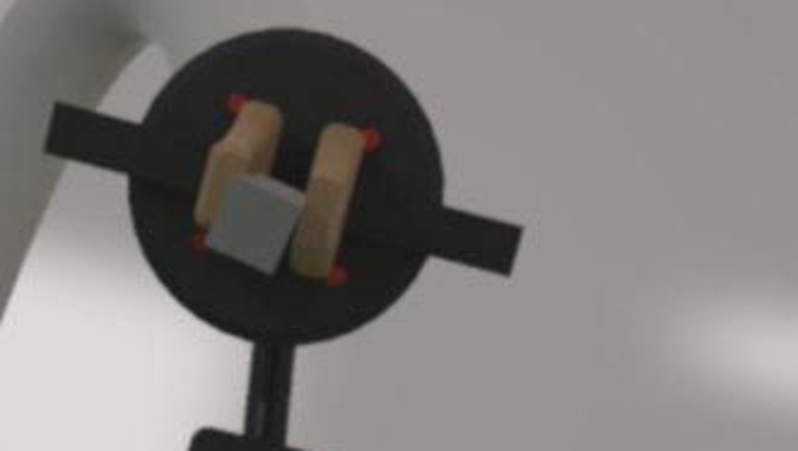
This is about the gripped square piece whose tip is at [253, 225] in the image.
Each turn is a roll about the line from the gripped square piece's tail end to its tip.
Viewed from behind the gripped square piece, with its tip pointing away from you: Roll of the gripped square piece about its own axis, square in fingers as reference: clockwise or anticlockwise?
Anticlockwise
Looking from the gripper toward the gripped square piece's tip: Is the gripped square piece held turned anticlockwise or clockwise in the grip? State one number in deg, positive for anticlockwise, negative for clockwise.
9.9
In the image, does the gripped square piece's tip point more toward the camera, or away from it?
Toward
